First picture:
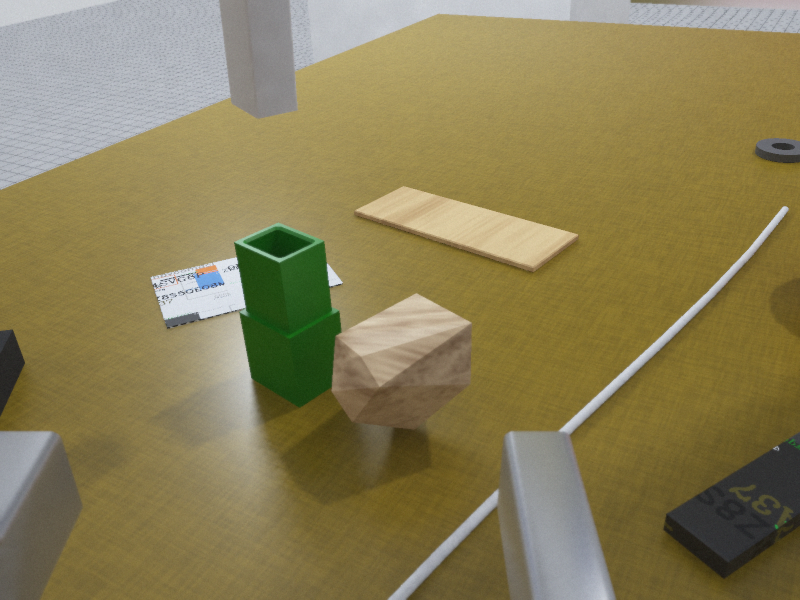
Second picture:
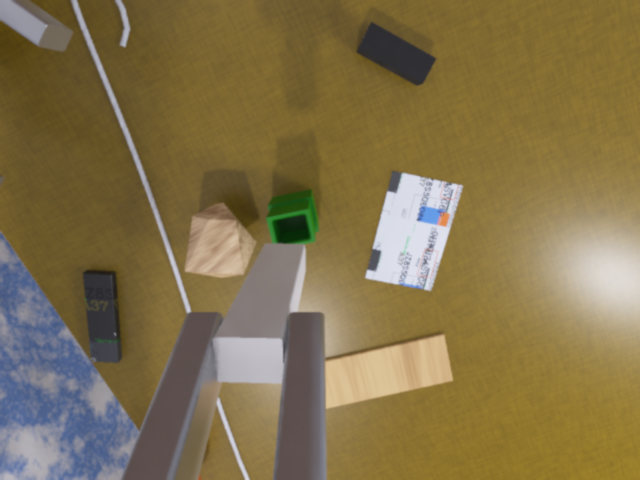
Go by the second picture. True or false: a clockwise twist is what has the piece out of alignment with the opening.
True
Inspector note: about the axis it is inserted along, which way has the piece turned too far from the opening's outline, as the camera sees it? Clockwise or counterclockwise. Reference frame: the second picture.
clockwise
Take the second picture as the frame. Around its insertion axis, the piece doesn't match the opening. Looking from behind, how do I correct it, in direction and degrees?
Counter-clockwise by 12°
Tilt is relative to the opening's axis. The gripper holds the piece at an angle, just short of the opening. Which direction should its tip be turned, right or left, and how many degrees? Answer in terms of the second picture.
Left, 3 degrees
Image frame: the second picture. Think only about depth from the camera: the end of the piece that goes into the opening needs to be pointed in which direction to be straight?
Away from the camera
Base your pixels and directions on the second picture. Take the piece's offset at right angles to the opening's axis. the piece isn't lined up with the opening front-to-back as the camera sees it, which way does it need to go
forward, toward the camera
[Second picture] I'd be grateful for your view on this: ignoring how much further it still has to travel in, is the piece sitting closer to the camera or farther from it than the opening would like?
farther
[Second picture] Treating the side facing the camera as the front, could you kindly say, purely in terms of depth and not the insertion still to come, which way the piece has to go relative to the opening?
Toward the front
